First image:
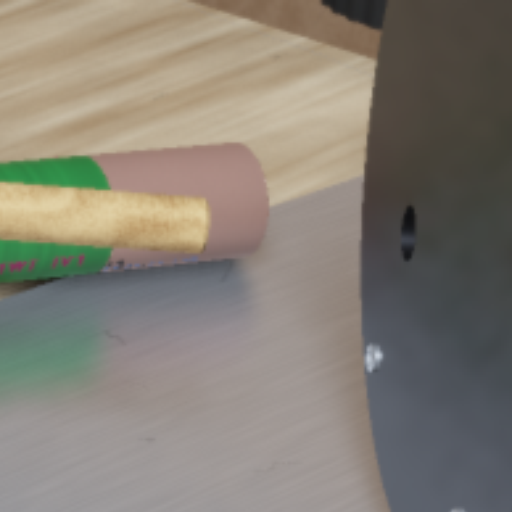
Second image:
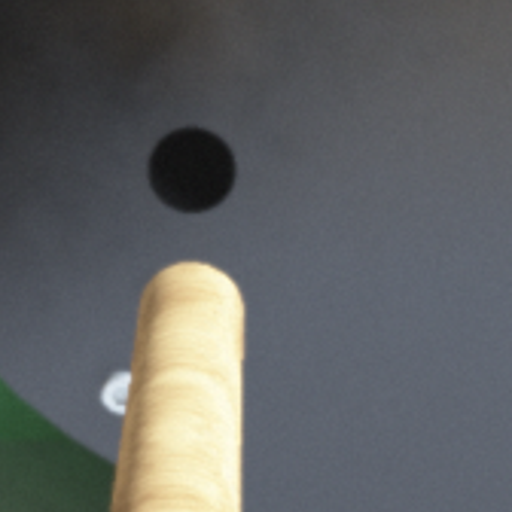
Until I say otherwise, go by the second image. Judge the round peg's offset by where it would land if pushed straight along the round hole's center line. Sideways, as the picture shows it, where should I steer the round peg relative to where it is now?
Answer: Further right
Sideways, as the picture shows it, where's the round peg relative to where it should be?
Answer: Too far left
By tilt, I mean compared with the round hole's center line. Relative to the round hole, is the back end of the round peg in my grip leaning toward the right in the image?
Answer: No
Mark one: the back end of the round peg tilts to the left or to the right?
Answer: left
